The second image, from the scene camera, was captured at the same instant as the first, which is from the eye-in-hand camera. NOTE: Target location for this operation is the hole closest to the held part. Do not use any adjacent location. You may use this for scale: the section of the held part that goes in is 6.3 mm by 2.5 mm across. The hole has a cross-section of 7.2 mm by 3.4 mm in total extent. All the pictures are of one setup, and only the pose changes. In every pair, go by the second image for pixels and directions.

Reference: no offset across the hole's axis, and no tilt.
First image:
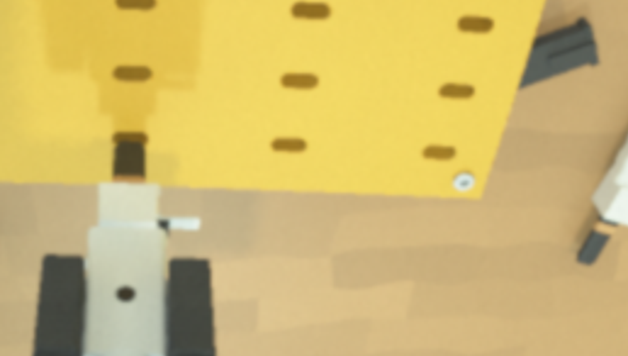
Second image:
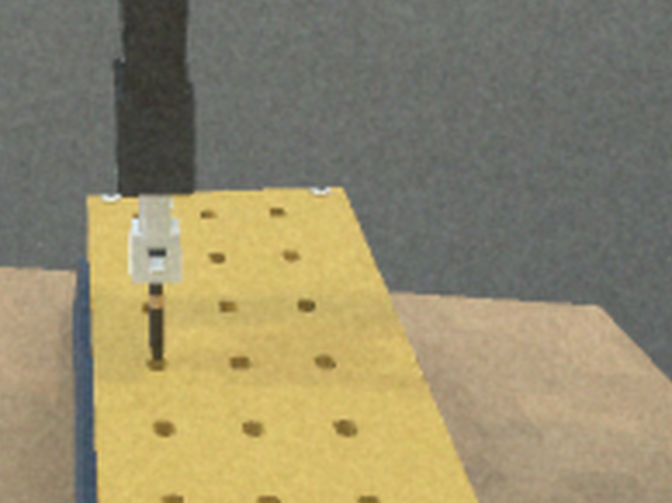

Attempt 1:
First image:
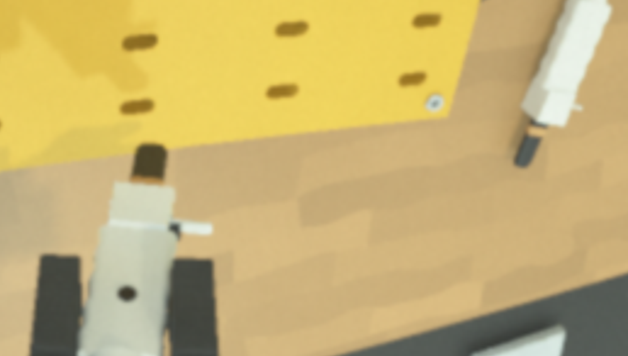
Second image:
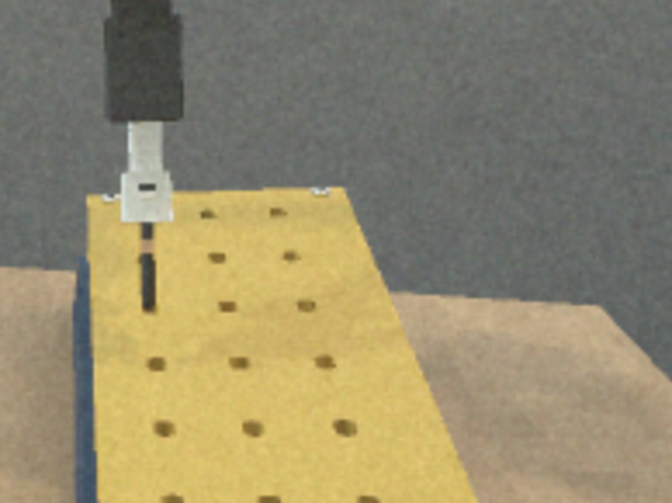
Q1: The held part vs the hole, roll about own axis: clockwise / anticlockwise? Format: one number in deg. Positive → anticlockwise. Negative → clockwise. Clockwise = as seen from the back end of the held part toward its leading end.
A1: 0.0

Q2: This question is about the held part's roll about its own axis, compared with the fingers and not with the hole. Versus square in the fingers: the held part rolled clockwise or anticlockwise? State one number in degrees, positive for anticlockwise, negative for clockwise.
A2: 0.0

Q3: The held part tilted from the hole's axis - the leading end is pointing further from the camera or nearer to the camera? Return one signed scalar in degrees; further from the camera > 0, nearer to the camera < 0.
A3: -20.0

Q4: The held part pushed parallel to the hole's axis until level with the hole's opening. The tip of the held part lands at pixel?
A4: (149, 364)

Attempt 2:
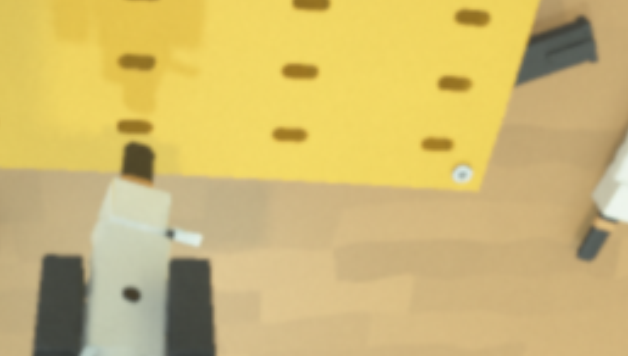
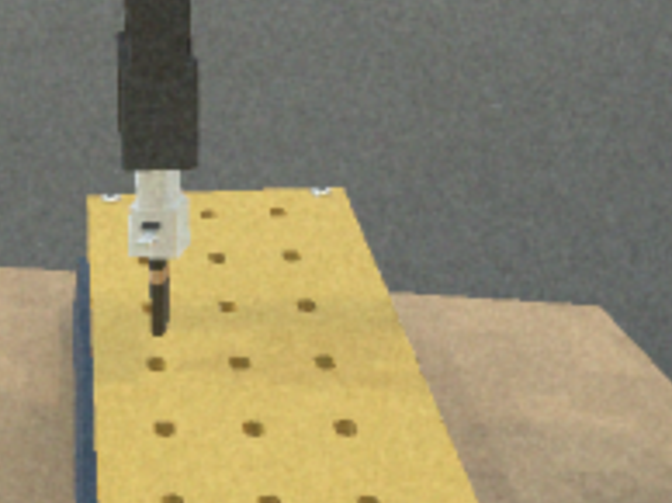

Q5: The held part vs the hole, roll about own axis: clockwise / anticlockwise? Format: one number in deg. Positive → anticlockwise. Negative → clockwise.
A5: -16.3

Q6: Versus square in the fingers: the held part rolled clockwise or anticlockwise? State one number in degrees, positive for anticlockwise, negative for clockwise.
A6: -16.3

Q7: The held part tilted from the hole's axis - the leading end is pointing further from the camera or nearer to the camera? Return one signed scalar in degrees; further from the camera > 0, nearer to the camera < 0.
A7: -1.3

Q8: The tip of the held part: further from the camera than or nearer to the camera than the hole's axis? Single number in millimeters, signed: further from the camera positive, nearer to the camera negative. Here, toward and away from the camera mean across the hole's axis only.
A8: -1

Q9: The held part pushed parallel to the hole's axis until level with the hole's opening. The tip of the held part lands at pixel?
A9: (160, 366)

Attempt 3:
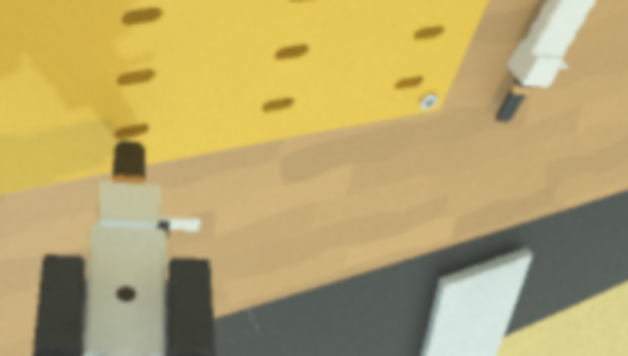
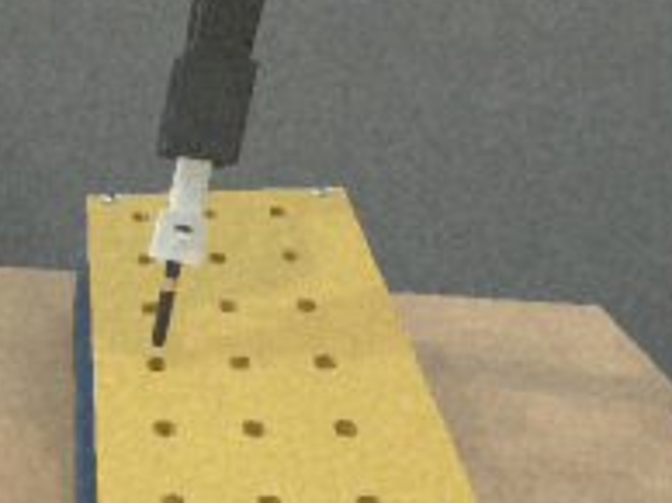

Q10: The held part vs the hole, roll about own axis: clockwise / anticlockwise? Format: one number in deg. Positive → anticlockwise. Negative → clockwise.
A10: -1.5

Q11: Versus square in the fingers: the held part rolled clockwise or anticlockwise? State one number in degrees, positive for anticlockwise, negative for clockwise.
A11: -1.5

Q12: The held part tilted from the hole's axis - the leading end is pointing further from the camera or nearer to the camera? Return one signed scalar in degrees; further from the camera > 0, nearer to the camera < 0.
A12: -18.7

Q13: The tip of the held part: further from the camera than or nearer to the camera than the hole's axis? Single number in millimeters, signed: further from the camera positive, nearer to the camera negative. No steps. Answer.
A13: 1

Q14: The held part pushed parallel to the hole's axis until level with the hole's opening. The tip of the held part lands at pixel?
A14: (157, 361)
